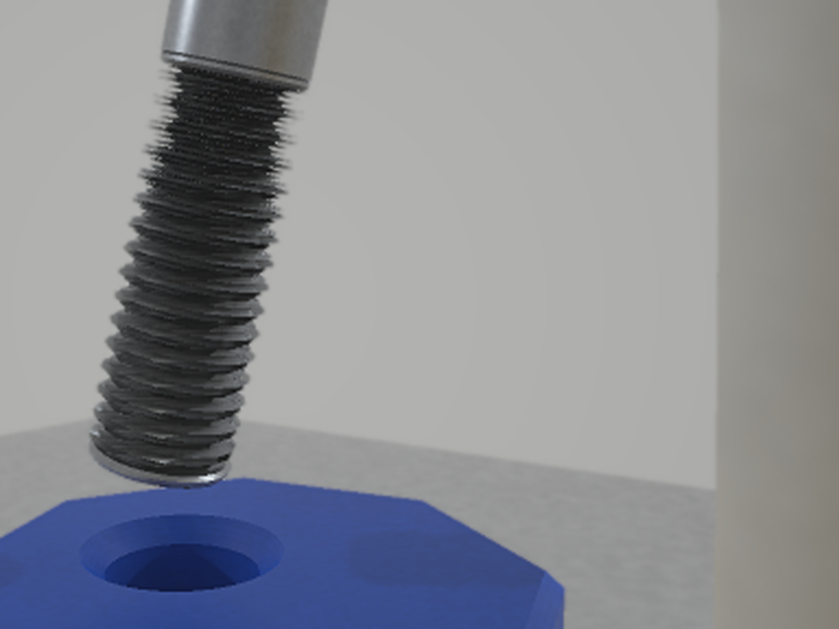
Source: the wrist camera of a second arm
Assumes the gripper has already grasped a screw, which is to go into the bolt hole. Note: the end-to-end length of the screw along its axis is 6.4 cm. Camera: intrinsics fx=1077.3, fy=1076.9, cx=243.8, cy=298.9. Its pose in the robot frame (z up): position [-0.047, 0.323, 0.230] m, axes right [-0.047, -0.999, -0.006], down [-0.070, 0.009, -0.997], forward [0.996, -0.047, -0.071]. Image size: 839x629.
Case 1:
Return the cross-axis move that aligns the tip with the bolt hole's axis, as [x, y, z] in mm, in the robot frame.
[1.2, -1.8, 0.1]

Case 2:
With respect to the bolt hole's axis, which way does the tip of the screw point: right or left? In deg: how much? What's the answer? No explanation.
11° left

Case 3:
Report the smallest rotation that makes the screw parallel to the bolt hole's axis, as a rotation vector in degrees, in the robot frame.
[-11, 3, -1]

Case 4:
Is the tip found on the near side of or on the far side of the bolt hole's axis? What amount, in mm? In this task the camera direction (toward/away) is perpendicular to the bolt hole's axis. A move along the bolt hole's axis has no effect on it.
1 mm to the near side

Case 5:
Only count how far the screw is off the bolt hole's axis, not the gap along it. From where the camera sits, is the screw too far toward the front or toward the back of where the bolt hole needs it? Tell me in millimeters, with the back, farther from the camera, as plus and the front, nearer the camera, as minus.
-1 mm

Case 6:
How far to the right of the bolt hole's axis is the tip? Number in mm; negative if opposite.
-2

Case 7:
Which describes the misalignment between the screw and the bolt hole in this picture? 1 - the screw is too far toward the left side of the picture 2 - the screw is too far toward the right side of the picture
1

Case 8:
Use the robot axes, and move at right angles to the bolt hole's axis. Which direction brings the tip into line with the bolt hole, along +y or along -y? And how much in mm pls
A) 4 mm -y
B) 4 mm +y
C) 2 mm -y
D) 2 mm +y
C

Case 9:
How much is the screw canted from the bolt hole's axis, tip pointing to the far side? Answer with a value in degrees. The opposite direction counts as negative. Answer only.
3

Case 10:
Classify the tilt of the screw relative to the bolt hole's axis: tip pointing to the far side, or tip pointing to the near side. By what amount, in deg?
3° to the far side

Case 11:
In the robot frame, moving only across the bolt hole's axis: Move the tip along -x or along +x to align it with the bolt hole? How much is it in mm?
1 mm +x

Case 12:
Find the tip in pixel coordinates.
[158, 461]

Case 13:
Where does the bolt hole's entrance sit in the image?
[182, 549]

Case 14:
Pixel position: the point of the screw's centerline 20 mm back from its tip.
[205, 220]

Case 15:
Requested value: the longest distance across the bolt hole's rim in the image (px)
156

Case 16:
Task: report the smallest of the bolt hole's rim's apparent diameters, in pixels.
58

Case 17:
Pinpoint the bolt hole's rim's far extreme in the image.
[180, 522]

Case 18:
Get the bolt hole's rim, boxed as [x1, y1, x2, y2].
[103, 522, 259, 580]

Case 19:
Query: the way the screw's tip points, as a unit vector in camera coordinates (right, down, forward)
[-0.20, 0.96, 0.18]

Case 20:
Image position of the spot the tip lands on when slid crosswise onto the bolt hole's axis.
[181, 457]

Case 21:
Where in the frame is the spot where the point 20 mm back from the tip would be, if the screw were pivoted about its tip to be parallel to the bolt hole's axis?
[155, 214]

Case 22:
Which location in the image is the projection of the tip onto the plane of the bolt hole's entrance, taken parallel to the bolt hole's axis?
[159, 555]
